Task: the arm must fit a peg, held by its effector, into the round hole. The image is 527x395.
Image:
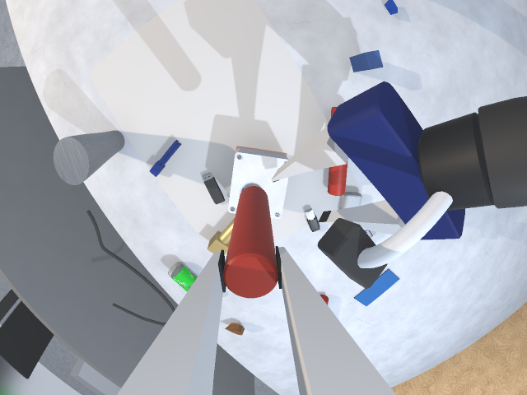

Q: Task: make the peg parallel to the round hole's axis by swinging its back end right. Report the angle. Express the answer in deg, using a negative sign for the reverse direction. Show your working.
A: Leading end at (253, 199)
50 mm back along its center line: (252, 220)
If it were straight, that would be at (254, 220)
The difference has a component of 1.5 px left
At about 1.37 px/mm, that's 1.5 / 1.37 = 1.1 mm
Its back end leans asin(1.1 / 50) = 1° that way, so its leading end points right
=> +1
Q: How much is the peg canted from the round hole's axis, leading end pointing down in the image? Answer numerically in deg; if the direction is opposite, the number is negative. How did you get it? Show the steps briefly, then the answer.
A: Leading end at (253, 199)
50 mm back along its center line: (252, 220)
If it were straight, that would be at (254, 220)
The difference has a component of 0.1 px up in the image
At about 1.26 px/mm, that's 0.1 / 1.26 = 0.1 mm
Its back end leans asin(0.1 / 50) = 0° that way
=> 0
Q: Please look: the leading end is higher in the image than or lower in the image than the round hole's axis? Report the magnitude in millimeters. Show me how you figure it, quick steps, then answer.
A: Leading end at (253, 199), round hole at (252, 194)
Gap along the axis ≈ 81.2 mm
Pushed straight in, it lands at (253, 179)
Its miss has a component of 14.7 px up in the image
Scale that way ≈ 0.79 px/mm
Offset = 14.7 / 0.79 = 18.6 mm
=> higher, 18.6 mm
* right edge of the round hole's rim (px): (263, 194)
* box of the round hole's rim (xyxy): [241, 183, 263, 204]
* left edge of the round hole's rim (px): (241, 194)
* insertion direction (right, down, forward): [-0.05, -0.29, 0.96]
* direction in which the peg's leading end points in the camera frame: [-0.02, -0.29, 0.96]
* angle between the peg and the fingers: 1°
